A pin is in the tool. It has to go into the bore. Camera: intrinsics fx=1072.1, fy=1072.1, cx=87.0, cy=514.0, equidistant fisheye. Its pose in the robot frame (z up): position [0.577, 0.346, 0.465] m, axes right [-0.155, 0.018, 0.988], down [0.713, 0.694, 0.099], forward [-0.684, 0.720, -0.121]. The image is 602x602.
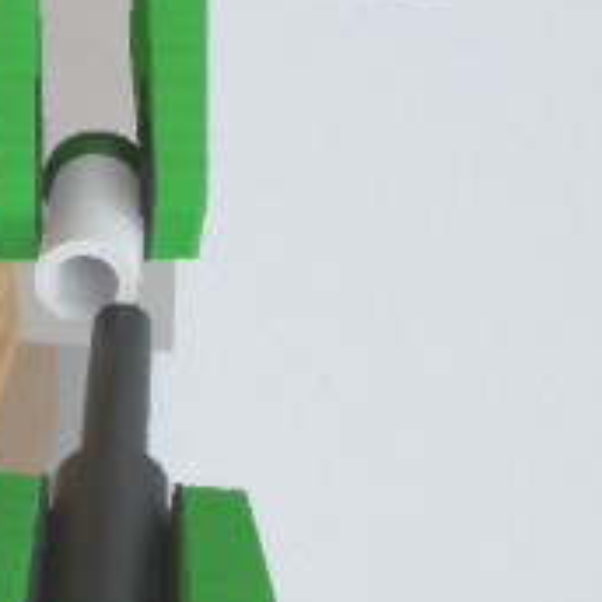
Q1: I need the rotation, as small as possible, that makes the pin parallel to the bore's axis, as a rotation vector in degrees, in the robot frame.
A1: [0, 0, 1]
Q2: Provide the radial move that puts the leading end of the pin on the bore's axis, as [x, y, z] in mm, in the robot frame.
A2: [0.5, -5.7, -4.5]
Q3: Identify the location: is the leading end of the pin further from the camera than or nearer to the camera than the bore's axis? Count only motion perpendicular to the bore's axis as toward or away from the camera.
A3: Further
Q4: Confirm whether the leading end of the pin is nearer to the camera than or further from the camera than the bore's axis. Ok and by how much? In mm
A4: Further, 5.3 mm
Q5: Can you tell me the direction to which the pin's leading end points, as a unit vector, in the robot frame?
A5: [-1.00, 0.01, -0.09]
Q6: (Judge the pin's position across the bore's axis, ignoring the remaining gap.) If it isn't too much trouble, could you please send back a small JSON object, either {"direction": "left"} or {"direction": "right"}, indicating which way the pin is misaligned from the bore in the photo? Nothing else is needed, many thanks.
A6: {"direction": "right"}
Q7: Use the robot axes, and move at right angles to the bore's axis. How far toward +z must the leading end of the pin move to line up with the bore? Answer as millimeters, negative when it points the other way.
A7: -4.5
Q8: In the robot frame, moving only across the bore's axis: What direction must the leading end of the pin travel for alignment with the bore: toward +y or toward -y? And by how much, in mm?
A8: -y, 5.7 mm
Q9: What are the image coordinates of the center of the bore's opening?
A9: (85, 283)
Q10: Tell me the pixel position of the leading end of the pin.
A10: (122, 327)
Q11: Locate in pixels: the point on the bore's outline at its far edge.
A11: (83, 310)
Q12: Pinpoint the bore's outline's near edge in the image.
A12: (87, 255)
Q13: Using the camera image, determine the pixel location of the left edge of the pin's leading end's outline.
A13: (92, 324)
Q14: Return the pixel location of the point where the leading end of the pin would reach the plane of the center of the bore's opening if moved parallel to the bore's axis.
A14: (122, 321)
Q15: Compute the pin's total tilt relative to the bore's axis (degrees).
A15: 1.1°
